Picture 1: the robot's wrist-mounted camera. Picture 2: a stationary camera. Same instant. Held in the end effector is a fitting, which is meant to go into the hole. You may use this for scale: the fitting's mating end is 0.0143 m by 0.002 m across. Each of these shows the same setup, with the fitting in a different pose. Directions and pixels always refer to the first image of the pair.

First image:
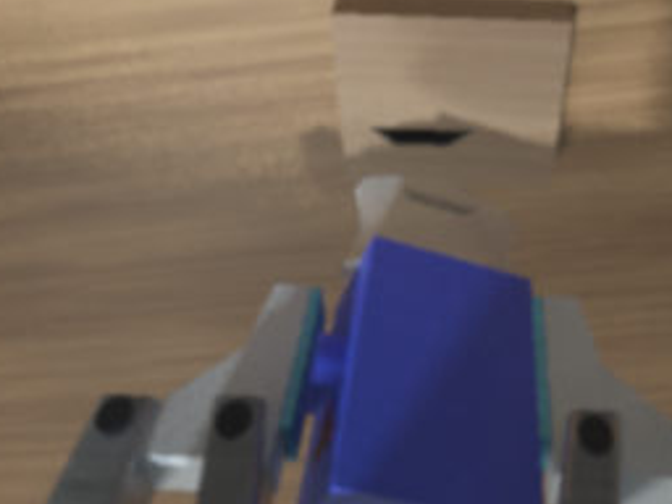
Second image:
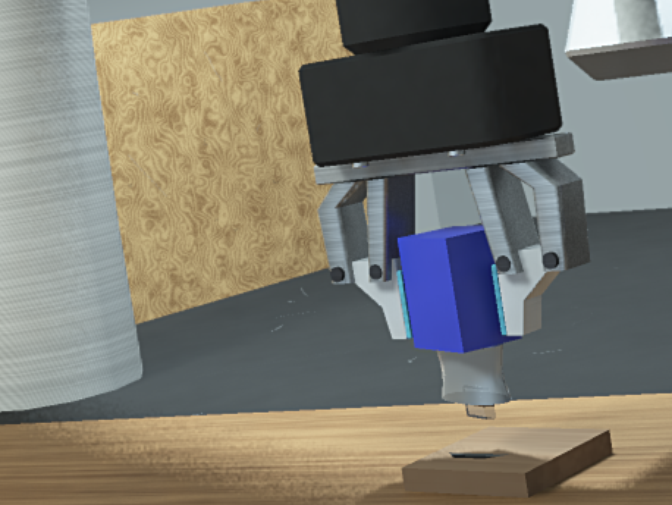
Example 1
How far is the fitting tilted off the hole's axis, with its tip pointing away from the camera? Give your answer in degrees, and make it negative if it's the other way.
1

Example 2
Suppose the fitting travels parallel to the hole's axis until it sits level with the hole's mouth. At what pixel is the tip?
[442, 138]

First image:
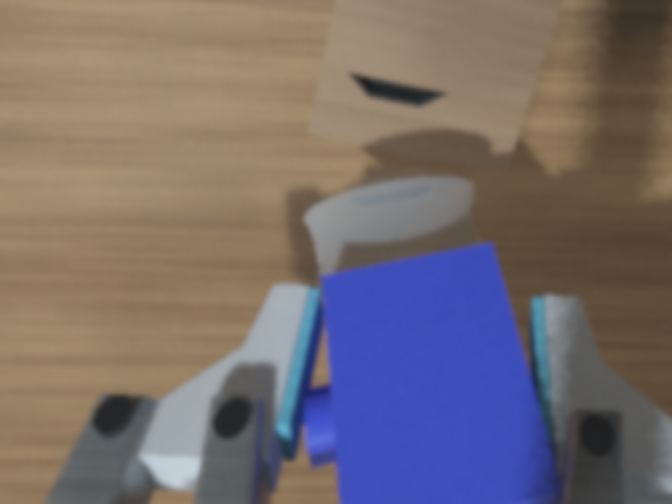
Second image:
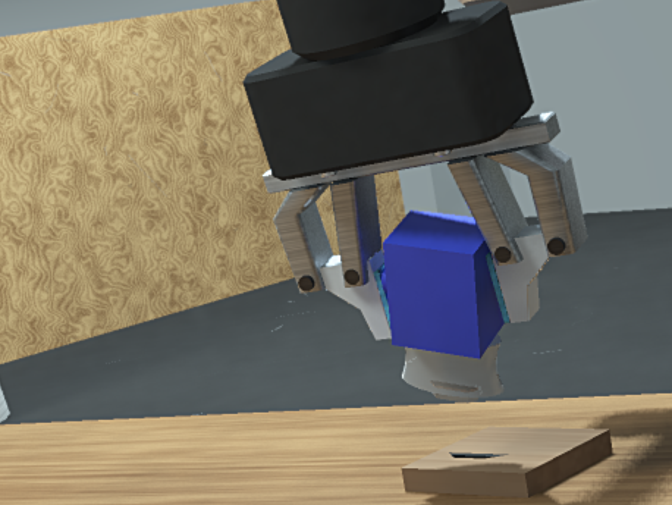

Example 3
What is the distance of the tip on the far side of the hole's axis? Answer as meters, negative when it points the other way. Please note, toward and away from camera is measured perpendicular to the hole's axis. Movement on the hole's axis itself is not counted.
0.006

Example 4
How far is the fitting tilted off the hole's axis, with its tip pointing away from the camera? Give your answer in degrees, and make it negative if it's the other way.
-16

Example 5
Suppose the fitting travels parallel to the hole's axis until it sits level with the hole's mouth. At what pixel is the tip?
[394, 119]

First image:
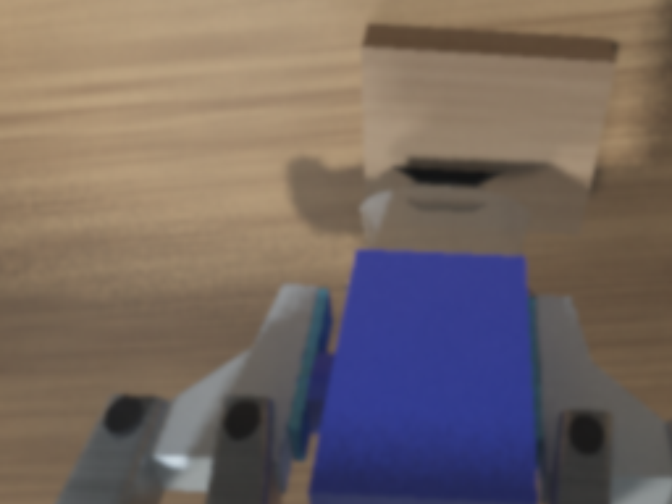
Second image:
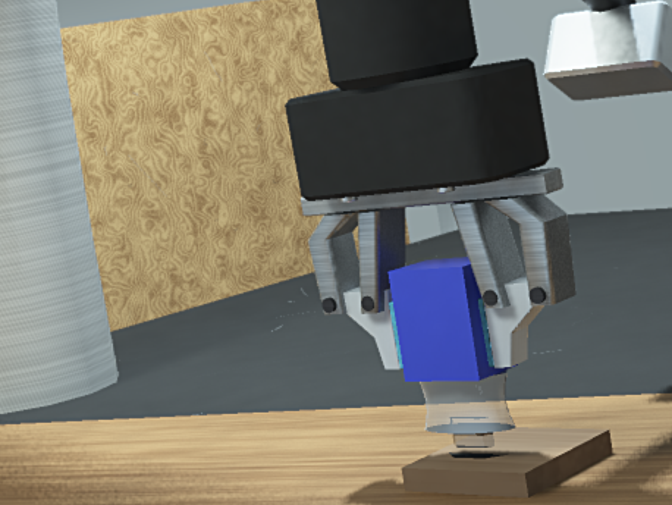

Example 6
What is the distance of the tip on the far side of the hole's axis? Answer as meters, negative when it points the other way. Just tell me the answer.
0.000

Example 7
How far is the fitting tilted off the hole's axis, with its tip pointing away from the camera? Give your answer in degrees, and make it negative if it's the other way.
1

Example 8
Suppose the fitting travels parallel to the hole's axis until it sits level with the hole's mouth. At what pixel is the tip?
[447, 177]
